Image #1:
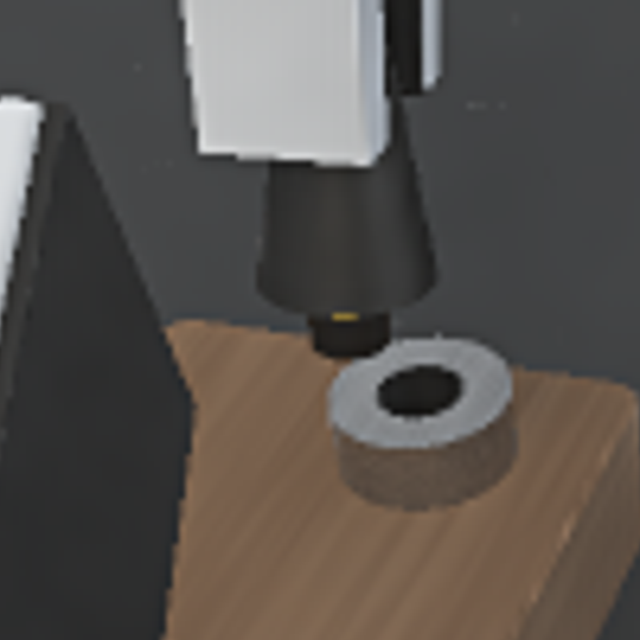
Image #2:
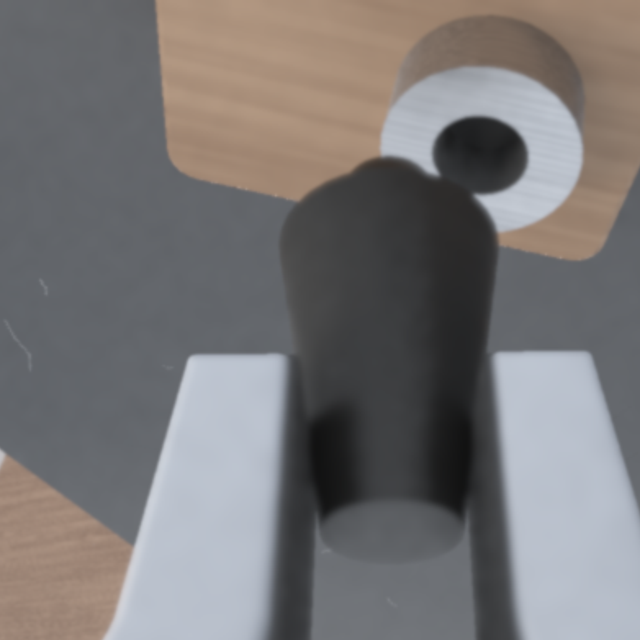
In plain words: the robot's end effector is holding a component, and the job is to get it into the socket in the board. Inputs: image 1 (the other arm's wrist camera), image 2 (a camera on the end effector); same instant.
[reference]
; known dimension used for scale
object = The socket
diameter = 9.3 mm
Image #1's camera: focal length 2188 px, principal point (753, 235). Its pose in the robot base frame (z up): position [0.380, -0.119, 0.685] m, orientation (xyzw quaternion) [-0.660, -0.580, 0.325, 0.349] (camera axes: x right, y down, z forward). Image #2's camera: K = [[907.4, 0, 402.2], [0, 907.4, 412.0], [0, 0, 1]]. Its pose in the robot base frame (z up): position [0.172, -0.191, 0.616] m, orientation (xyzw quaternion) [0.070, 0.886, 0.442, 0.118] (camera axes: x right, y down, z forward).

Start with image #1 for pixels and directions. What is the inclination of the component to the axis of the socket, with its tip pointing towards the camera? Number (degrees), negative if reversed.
8
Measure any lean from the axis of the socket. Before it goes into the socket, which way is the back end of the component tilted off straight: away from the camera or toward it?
The back end is tilted 8° away from the camera.
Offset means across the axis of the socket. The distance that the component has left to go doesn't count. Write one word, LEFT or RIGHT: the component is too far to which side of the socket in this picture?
LEFT
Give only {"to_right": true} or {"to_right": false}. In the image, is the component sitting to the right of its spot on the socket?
{"to_right": false}
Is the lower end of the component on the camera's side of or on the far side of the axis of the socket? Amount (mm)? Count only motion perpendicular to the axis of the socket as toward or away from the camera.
Camera's side, 5 mm
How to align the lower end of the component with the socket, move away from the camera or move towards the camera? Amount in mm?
Away, 5 mm
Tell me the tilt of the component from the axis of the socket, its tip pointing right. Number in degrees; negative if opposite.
-5
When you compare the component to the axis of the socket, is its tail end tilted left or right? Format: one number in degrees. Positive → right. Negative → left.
5
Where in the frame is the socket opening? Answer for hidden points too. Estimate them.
(420, 391)
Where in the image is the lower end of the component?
(350, 343)
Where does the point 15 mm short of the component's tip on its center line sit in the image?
(344, 209)
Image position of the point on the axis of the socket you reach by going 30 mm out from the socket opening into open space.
(388, 151)
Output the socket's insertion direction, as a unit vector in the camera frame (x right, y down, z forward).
[0.02, 0.84, 0.54]
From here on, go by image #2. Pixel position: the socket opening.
(479, 156)
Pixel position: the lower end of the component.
(388, 190)
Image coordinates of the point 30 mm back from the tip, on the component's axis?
(391, 491)
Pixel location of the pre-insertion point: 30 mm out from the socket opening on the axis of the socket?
(442, 399)
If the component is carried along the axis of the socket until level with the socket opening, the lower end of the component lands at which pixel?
(407, 112)
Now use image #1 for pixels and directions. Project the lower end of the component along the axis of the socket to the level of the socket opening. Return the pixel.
(363, 430)
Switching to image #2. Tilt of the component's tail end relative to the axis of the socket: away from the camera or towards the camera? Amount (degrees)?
Away, 1°
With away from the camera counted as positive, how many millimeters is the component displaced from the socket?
-3 mm
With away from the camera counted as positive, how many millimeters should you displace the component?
3 mm
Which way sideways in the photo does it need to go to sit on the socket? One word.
right
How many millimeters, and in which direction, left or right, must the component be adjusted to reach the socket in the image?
8 mm, right
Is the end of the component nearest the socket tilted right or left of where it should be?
left
